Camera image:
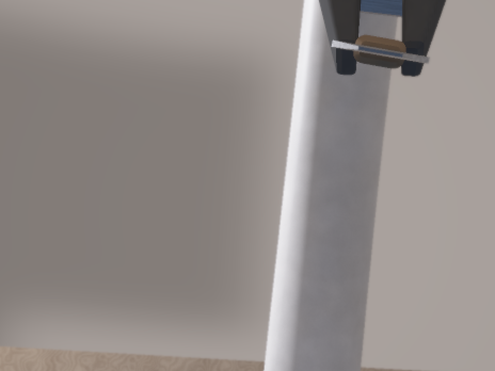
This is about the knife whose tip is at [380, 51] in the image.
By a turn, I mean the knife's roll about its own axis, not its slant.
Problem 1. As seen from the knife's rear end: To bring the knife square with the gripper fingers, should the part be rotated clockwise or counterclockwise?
Clockwise
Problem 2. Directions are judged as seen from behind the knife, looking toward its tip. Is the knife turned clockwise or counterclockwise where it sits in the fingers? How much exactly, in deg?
9 deg counterclockwise
